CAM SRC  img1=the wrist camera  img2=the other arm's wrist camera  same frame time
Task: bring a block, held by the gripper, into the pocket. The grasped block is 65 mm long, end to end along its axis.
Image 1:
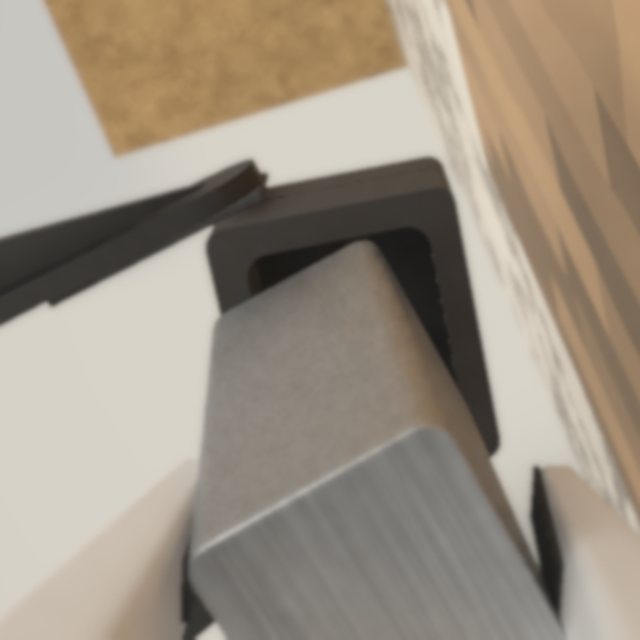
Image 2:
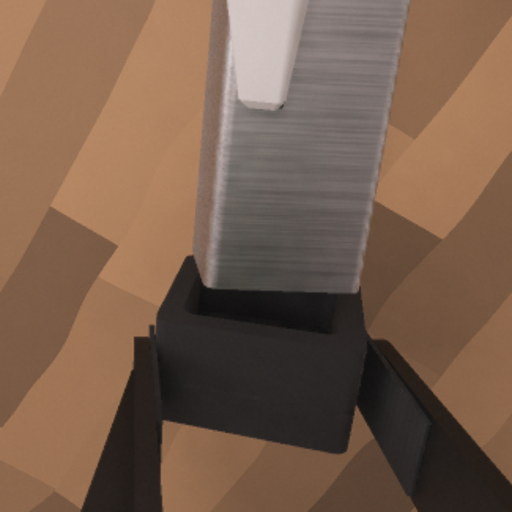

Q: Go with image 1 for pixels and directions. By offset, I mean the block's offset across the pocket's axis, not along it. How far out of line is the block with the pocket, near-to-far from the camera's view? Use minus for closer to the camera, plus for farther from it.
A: +1.0 mm

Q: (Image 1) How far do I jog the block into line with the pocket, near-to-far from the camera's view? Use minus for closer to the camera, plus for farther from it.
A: -1.0 mm

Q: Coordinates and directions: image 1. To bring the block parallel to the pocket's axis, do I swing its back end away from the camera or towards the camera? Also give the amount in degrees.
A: 0 degrees

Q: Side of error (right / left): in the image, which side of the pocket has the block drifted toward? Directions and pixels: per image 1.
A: Left

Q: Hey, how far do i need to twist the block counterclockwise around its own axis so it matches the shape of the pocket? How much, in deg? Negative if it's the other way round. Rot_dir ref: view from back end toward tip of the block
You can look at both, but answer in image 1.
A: -17

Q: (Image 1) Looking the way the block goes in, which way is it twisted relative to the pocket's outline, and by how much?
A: Counterclockwise, 17°

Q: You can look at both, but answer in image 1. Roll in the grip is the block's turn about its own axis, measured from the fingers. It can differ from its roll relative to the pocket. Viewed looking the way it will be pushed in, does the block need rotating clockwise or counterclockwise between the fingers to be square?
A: clockwise

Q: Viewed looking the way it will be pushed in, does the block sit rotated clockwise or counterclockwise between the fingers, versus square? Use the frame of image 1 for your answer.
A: counterclockwise

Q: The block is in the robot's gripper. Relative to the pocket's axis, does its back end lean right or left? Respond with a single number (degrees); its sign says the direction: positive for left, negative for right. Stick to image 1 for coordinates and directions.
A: -5

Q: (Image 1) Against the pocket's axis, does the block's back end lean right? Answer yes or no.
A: Yes
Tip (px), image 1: (344, 373)
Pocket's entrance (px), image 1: (357, 348)
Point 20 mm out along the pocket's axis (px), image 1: (357, 399)
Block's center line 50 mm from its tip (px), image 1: (379, 545)
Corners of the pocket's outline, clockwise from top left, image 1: (242, 259), (426, 222), (467, 432), (290, 471)
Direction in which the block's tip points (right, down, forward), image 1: [-0.22, -0.18, 0.96]
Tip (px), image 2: (269, 269)
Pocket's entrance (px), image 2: (263, 295)
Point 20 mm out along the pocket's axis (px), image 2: (273, 211)
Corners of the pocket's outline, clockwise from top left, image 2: (202, 263), (338, 280), (341, 336), (180, 312)
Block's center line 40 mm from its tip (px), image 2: (293, 76)
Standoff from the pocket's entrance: 7.6 mm
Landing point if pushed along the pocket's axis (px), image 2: (265, 300)
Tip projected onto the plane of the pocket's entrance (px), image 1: (344, 355)
